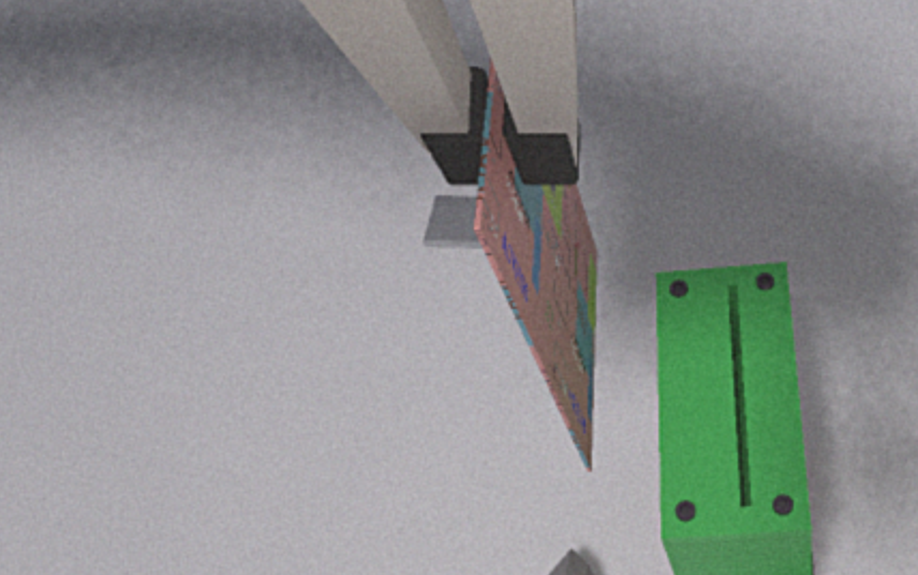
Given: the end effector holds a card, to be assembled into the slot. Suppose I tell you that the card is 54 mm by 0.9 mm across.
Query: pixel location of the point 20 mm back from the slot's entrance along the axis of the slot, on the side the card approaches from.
[733, 346]
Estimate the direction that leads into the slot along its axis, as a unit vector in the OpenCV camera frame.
[0.11, 0.50, 0.86]
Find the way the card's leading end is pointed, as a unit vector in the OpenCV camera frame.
[0.11, 0.50, 0.86]
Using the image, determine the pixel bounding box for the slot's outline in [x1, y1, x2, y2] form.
[727, 284, 751, 507]
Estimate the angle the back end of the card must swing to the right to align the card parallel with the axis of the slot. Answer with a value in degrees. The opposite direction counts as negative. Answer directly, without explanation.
0
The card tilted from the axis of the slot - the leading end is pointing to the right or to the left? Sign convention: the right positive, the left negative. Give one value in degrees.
0
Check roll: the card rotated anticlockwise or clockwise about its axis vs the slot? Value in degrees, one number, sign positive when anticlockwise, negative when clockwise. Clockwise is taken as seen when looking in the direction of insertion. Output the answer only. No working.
-1
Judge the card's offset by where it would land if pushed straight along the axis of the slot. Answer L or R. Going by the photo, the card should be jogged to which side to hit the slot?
R
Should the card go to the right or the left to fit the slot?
It should go to the right.
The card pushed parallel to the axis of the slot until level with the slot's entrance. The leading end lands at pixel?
[604, 386]
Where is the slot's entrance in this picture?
[738, 389]
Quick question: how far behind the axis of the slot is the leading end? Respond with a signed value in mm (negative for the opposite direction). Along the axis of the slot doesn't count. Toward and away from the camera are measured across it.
9
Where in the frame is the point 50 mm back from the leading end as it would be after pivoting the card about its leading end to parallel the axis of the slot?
[543, 221]
